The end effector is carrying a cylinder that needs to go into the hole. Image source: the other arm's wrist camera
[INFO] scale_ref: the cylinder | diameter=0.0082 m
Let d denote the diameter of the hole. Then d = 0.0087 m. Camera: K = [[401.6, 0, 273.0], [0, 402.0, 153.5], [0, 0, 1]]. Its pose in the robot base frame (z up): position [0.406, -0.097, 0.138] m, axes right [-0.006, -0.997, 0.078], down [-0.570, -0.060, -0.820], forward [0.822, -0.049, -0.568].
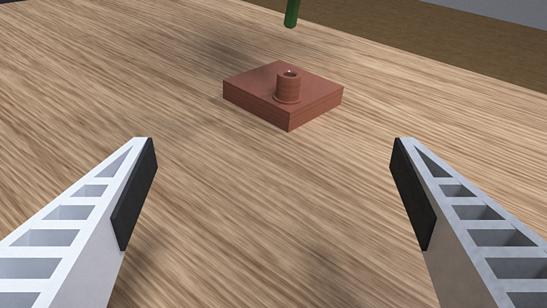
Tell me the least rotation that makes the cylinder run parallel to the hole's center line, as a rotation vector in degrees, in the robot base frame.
[-4, 1, 0]

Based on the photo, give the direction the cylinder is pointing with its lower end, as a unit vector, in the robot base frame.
[0.02, 0.08, -1.00]

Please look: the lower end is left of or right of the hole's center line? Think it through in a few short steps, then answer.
Lower end at x=289, y=27, hole at x=289, y=73
Gap along the axis ≈ 27.9 mm
Pushed straight in, it lands at x=285, y=68
Its miss has a component of 5.1 px left
Scale that way ≈ 1.51 px/mm
Offset = 5.1 / 1.51 = 3.4 mm
Answer: Left

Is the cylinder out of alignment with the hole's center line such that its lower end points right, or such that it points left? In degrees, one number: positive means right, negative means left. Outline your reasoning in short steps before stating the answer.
Lower end at x=289, y=27
10 mm back along its center line: x=292, y=11
If it were straight, that would be at x=290, y=10
The difference has a component of 1.3 px right
At about 1.62 px/mm, that's 1.3 / 1.62 = 0.8 mm
Its top leans asin(0.8 / 10) = 5° that way, so its lower end points left
Answer: -5

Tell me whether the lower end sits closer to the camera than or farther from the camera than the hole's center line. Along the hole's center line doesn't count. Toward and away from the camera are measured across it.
Farther

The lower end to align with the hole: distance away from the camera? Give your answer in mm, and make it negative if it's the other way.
-7.3

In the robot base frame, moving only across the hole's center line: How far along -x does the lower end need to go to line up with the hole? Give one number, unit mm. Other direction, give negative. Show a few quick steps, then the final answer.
Move right ≈ 3.4 mm, along [-0.08, -1.00, 0.00]
Move farther from the camera ≈ -7.3 mm, along [1.00, -0.08, 0.00]
x: 3.4 × -0.08 + -7.3 × 1.0 = -7.6 mm
Answer: +7.6

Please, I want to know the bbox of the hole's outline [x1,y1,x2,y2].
[283, 70, 296, 76]

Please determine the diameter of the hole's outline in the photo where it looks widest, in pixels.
13

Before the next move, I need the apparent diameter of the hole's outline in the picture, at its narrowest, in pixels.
5

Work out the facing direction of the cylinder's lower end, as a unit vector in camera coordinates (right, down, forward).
[-0.16, 0.80, 0.58]

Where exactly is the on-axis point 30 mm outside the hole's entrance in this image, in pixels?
x=294, y=27

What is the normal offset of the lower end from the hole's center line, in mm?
8.0

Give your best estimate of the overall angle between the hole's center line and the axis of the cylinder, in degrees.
5
